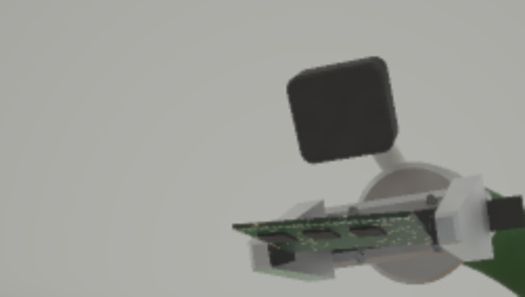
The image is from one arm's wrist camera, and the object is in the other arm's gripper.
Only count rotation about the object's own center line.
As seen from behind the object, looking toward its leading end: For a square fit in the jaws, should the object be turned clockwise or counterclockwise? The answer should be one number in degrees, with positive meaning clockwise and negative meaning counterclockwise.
4.4
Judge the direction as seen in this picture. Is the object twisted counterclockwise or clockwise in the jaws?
clockwise
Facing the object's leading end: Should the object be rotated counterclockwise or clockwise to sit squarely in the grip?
counterclockwise
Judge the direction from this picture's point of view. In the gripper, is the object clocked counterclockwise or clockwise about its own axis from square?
clockwise
